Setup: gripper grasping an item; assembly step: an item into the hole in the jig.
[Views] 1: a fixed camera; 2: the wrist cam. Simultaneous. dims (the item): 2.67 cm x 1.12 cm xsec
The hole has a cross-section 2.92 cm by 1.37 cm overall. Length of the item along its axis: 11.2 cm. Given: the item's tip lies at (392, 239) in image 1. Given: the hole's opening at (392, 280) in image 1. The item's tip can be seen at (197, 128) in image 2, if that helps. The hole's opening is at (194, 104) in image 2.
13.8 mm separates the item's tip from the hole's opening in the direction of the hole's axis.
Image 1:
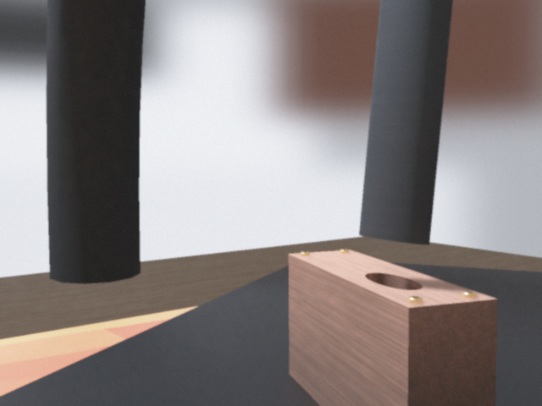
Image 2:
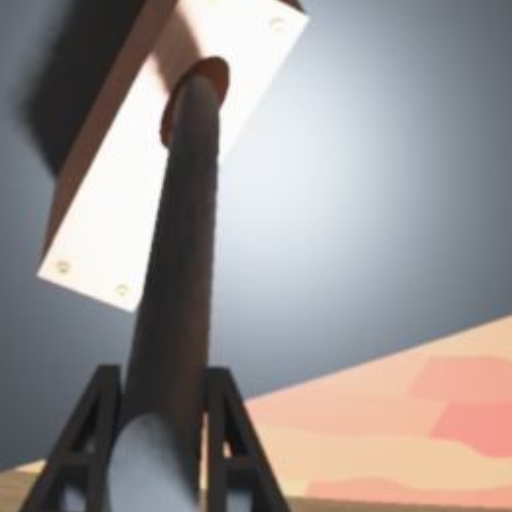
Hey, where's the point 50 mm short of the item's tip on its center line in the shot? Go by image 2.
(184, 236)
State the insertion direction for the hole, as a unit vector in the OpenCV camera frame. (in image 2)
[-0.03, -0.62, 0.79]
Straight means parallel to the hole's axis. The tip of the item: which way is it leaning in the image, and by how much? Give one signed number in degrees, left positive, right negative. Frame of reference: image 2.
-5°
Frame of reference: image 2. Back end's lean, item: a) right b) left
b
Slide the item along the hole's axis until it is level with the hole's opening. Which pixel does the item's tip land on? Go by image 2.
(194, 104)
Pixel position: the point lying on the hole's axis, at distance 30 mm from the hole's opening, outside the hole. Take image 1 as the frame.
(393, 190)
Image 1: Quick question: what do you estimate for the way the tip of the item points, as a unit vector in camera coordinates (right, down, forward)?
[-0.09, 1.00, 0.03]
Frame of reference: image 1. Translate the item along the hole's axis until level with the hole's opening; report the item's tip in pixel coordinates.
(392, 280)
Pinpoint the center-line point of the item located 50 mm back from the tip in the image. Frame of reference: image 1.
(407, 88)
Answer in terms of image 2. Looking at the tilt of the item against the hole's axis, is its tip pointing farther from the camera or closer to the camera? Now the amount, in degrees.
farther, 3 degrees
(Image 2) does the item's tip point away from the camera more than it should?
yes
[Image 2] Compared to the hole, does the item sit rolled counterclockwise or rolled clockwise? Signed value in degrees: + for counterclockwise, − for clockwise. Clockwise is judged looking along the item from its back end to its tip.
26
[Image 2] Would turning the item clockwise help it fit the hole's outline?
Yes.
